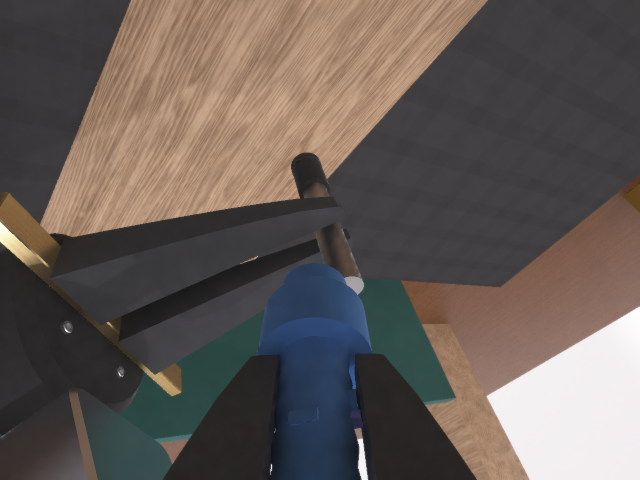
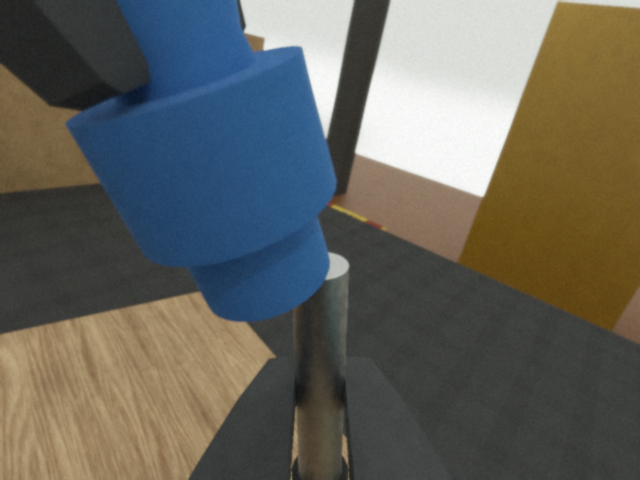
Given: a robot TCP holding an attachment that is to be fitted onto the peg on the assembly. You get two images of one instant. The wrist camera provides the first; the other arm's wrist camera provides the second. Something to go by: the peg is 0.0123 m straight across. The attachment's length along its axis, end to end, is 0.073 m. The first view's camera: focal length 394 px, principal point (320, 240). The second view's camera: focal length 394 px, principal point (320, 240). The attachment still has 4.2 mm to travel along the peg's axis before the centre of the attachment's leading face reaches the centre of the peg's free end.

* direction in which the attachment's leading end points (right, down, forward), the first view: [-0.01, -0.47, 0.88]
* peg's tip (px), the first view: (348, 288)

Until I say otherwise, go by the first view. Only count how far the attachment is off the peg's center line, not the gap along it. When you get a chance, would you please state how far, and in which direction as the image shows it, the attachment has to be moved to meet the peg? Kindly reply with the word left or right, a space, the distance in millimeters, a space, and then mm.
right 12 mm

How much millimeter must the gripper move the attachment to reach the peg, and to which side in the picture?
12 mm to the right

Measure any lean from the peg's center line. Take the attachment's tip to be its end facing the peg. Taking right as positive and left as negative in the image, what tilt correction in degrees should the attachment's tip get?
-8°

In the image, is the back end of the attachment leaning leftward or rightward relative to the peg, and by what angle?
Leftward, 8°
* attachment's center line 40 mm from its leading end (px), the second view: (170, 36)
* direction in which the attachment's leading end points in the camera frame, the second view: [0.25, 0.82, 0.52]
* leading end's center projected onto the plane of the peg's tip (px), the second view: (269, 295)
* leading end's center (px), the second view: (268, 276)
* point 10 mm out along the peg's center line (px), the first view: (355, 308)
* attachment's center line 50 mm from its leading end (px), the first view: (315, 411)

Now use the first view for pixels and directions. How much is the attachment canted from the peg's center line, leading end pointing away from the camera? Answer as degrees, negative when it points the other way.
14

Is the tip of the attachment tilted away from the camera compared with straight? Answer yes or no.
yes
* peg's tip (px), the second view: (320, 265)
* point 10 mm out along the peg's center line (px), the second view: (320, 221)
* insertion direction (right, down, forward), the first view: [-0.20, -0.63, 0.75]
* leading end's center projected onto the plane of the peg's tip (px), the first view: (312, 282)
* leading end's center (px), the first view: (314, 290)

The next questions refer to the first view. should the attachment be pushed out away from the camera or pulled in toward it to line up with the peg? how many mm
pushed out away from the camera, 9 mm

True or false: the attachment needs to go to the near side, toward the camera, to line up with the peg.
False

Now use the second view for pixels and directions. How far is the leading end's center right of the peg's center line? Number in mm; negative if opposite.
-10

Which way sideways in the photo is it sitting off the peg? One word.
left

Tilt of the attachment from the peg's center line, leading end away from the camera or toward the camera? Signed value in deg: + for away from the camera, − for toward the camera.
6

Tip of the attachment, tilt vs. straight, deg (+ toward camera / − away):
-6°
